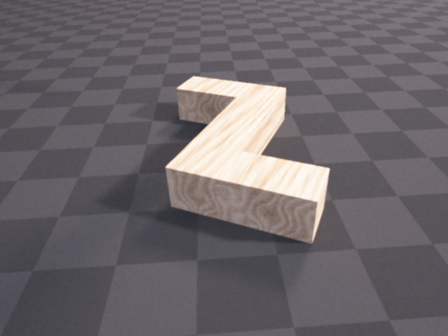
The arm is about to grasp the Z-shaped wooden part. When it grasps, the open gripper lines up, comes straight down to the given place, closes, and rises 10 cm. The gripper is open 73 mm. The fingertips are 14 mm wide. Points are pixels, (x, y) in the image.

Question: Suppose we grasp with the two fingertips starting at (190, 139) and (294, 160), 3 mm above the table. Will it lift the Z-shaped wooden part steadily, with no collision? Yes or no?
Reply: Yes
